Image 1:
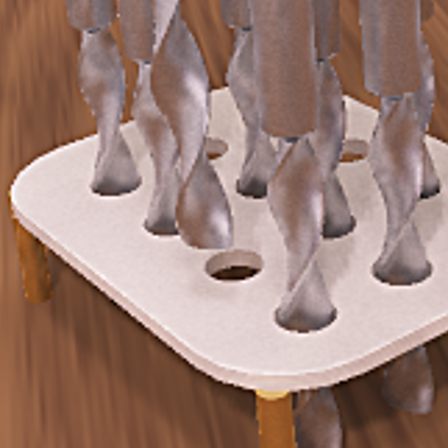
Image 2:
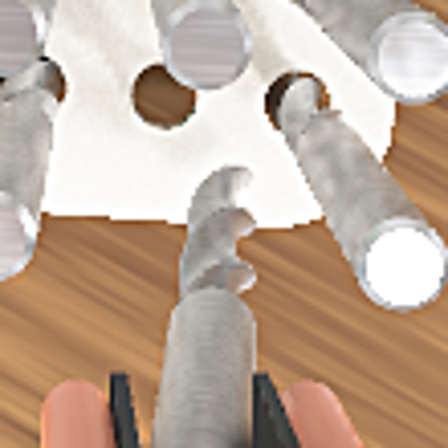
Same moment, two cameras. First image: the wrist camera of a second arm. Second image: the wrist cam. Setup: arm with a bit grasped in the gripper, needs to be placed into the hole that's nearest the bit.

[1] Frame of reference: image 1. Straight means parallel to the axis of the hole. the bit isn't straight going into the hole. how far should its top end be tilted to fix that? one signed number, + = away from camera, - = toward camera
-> -4°
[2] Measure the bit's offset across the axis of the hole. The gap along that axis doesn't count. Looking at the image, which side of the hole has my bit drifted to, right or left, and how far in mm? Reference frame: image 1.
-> Left, 4 mm
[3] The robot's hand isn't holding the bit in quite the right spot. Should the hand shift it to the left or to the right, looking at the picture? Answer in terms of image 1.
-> It should shift it to the right.
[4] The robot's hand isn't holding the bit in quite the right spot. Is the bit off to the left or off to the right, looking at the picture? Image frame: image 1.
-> It's off to the left.
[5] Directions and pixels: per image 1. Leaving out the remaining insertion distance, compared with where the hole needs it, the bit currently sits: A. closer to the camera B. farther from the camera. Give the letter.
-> A
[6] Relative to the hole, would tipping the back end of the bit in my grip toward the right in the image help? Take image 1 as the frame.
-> Yes
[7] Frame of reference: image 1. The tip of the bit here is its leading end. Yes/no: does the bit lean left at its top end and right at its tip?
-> yes
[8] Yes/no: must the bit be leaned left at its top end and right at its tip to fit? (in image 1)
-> no
